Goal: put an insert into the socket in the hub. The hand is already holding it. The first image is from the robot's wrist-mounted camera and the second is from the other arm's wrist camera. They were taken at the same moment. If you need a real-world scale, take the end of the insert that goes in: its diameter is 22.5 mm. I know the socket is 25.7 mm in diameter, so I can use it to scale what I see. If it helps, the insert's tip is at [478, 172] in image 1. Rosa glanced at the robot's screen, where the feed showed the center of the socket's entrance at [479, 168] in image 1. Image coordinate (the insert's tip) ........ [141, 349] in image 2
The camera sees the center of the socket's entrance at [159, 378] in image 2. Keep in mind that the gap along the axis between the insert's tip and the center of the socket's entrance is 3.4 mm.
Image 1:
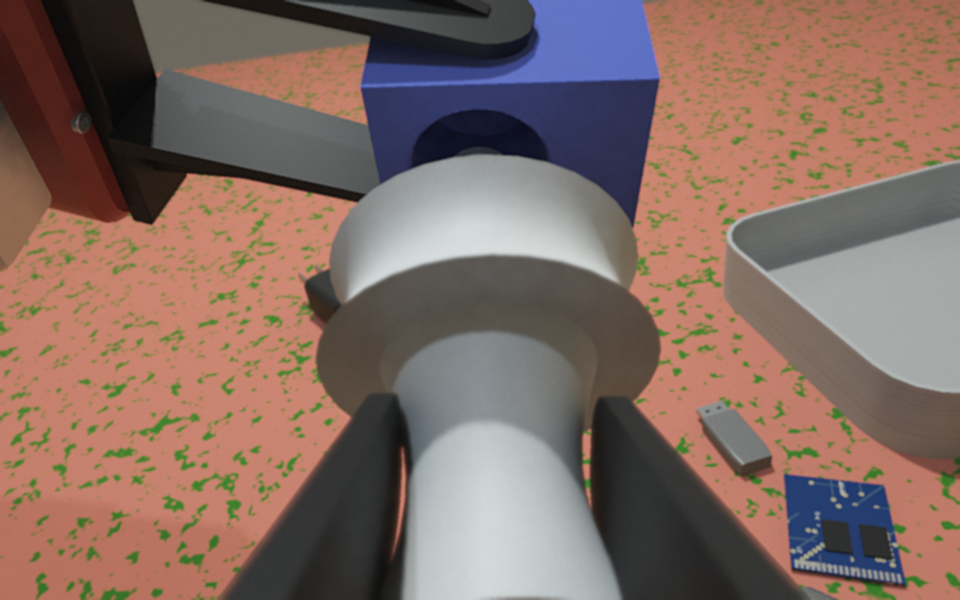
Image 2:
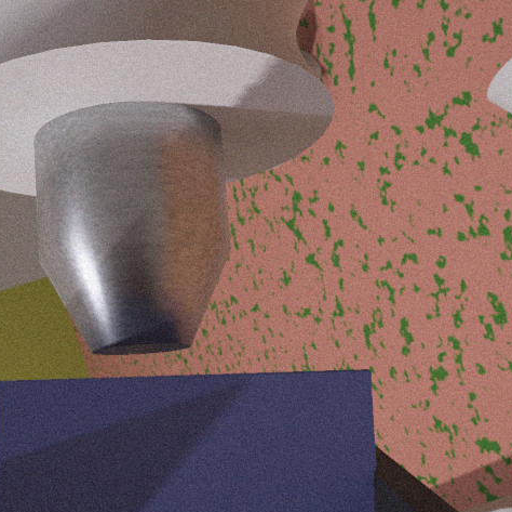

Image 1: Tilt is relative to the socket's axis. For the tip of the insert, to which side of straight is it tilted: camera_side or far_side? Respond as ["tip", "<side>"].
["tip", "far_side"]

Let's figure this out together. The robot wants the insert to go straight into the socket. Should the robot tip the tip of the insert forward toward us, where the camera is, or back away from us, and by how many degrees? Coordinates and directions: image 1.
Forward toward us, 2 degrees.

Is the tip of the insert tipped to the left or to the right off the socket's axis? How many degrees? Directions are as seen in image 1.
left, 3°

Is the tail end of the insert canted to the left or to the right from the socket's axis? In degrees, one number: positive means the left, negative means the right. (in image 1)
-3

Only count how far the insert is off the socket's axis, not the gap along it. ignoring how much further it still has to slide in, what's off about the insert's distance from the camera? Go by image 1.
it's too close
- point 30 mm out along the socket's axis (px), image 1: [476, 293]
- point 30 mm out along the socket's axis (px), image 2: [150, 126]
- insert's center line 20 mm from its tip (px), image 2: [130, 183]
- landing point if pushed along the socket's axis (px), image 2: [142, 378]
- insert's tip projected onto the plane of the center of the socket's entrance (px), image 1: [479, 160]
